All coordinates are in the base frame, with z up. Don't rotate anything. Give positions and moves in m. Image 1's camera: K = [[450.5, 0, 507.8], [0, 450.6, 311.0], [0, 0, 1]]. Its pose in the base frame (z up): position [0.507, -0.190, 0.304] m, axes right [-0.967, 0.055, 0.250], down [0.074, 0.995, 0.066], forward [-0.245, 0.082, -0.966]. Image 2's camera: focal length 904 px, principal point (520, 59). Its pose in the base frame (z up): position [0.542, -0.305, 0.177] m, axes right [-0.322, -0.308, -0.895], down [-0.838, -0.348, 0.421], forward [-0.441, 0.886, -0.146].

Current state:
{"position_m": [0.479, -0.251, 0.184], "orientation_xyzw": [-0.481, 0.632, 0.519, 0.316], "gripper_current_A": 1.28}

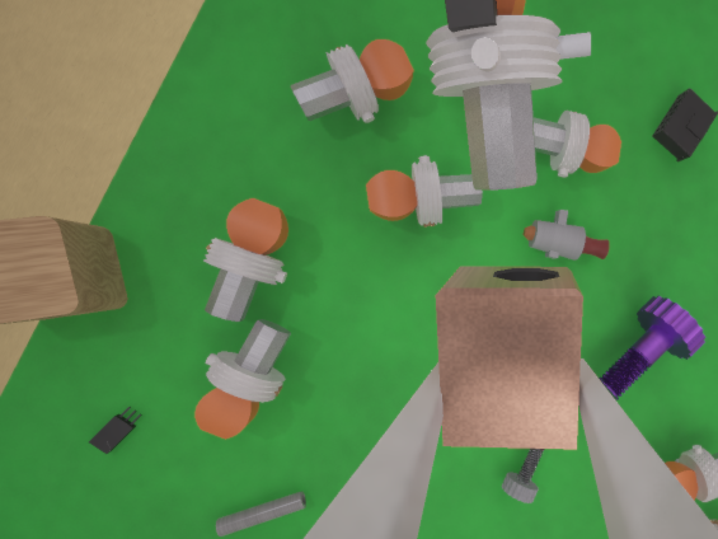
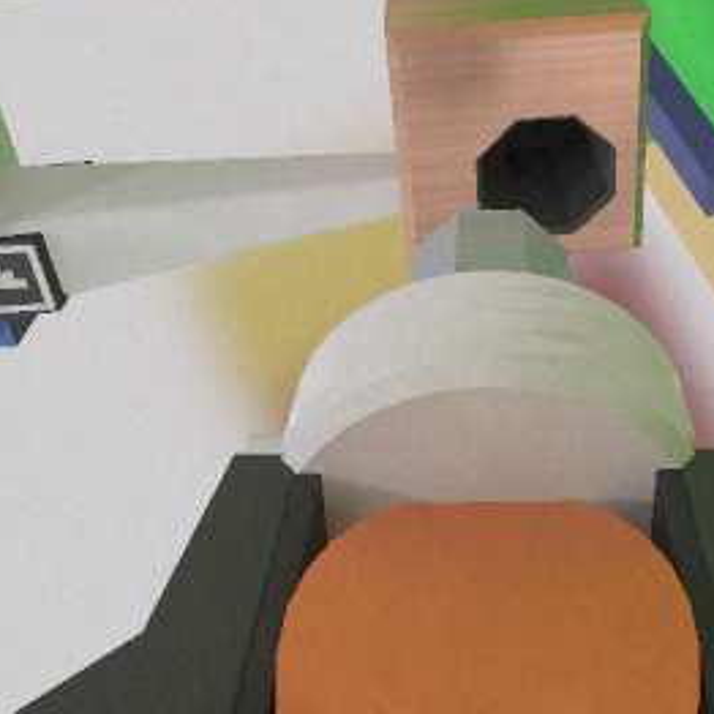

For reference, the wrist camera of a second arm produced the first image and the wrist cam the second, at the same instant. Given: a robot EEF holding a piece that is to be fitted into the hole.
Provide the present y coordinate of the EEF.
-0.251 m
